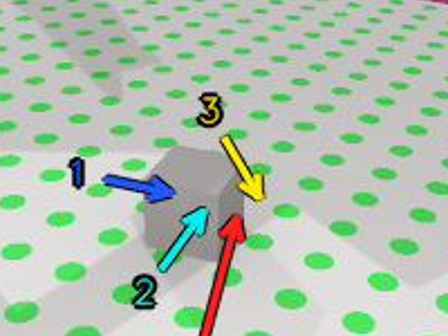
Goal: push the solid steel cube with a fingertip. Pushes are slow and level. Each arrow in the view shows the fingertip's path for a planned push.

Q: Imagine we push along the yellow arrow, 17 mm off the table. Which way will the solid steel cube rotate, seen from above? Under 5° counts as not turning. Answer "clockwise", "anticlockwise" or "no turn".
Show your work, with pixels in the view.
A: The push goes from (224, 138) to (258, 196).
In the view, it goes mostly down.
The center of mass is at (195, 201). Projected to the push's height, it's at (195, 183).
The push's line passes right of the center of mass.
Pushing down, right of the center of mass, turns it clockwise.
Answer: clockwise
